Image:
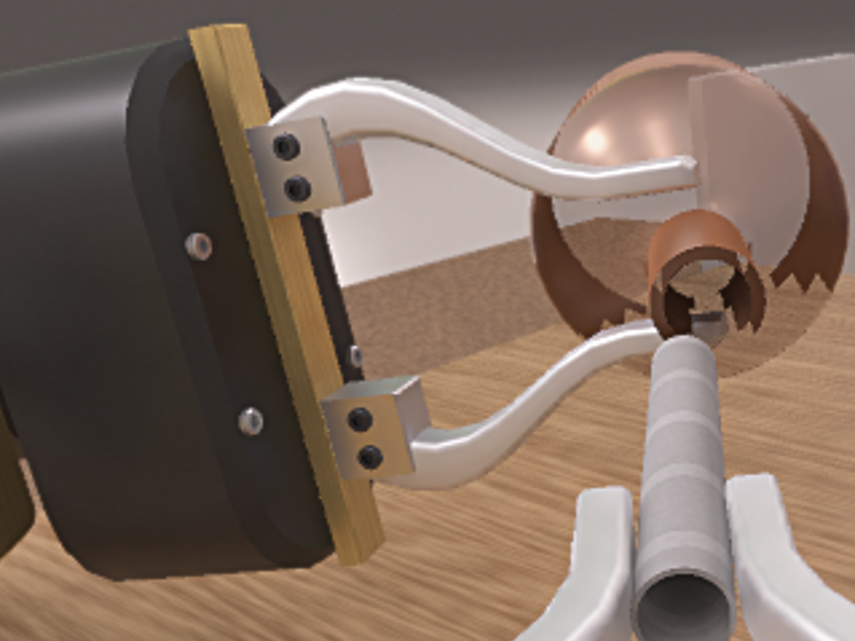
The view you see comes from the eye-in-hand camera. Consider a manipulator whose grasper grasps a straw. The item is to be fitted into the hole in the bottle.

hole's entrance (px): [707, 303]
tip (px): [684, 366]
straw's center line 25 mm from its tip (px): [683, 426]
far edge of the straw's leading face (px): [689, 395]
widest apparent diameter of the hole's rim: 89 px
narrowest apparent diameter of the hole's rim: 85 px
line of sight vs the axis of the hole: 15 degrees
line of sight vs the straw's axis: 18 degrees
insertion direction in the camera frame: [-0.08, -0.26, 0.96]
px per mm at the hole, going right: 6.5
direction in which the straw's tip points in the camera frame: [-0.04, -0.27, 0.96]
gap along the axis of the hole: 4.8 mm
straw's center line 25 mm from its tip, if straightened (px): [691, 425]
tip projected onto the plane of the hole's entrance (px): [682, 356]
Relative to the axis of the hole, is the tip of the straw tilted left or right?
right
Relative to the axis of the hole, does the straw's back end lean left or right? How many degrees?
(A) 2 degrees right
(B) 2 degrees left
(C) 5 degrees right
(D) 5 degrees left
B
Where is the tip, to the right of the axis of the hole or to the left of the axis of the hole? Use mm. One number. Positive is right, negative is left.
-5.2
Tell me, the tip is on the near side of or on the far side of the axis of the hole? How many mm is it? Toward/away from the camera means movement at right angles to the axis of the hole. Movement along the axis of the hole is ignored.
7.9 mm to the far side
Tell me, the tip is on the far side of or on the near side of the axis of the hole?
far side
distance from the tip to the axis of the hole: 9.4 mm
